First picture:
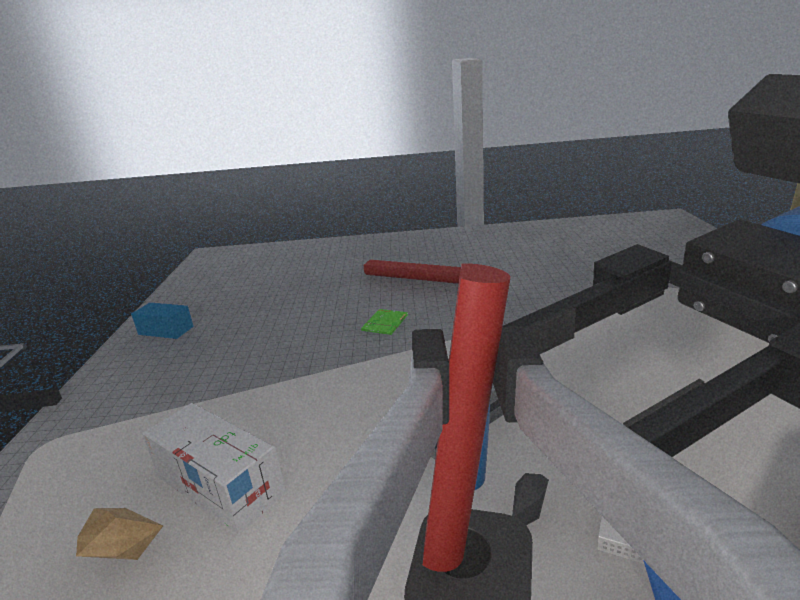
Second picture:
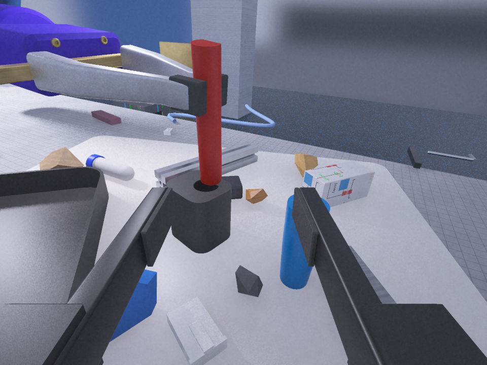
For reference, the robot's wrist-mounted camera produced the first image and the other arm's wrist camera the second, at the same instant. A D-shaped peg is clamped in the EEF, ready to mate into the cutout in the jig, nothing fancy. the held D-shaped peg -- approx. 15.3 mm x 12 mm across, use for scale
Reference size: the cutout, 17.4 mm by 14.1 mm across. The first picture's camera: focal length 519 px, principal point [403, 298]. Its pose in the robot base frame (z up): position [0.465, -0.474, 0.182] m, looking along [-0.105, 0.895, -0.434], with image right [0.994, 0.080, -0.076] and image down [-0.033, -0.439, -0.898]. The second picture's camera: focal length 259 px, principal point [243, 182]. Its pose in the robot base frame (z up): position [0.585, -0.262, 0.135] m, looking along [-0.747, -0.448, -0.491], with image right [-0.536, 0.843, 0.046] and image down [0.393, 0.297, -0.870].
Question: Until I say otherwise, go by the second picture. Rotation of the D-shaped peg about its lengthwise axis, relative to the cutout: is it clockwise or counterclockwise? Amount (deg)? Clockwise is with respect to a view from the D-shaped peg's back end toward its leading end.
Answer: Counterclockwise, 8°
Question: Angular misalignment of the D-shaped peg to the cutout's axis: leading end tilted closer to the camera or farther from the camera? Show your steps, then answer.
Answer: If it were straight, the D-shaped peg would be seen about 61° from end-on
It's seen about 50° from end-on
Its back end leans 61 - 50 = 11° closer to the camera, so its leading end points farther from the camera
So: Farther
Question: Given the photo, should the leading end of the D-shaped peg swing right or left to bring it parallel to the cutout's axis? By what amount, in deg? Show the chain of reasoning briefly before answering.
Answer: Leading end at [211, 178]
50 mm back along its center line: [208, 113]
If it were straight, that would be at [209, 108]
The difference has a component of 1.4 px left
At about 1.65 px/mm, that's 1.4 / 1.65 = 0.8 mm
Its back end leans asin(0.8 / 50) = 1° that way, so its leading end points right
So: Left, 1°
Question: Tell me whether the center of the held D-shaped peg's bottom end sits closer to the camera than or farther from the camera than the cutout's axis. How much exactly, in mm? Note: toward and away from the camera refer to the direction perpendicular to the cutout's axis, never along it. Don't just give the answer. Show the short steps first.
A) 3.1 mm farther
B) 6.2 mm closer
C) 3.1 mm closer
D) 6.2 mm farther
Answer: The second picture: leading end at [211, 178], cutout at [206, 185]
The first picture: leading end at [438, 550], cutout at [461, 551]
Let g be the gap along the axis, d the offset away from the second picture's camera, and s the offset to the right in the second picture
s ≈ 3.5 mm
In the second picture it looks 4.6 mm out along the axis: 0.87 g + 0.5 d - 0.01 s = 4.6
In the first picture it looks 0.2 mm out along the axis: 0.62 g - 0.49 d + 0.61 s = 0.2
Solving: g = 1.8 mm, d = 6.2 mm
So: D
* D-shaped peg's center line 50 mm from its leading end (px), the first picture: [459, 407]
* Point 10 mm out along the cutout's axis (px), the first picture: [460, 528]
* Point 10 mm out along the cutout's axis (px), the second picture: [205, 172]
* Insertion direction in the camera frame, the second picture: [-0.05, 0.87, 0.49]
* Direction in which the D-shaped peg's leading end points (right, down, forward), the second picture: [-0.05, 0.76, 0.65]
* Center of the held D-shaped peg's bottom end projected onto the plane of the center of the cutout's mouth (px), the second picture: [211, 180]
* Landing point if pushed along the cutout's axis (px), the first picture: [438, 554]
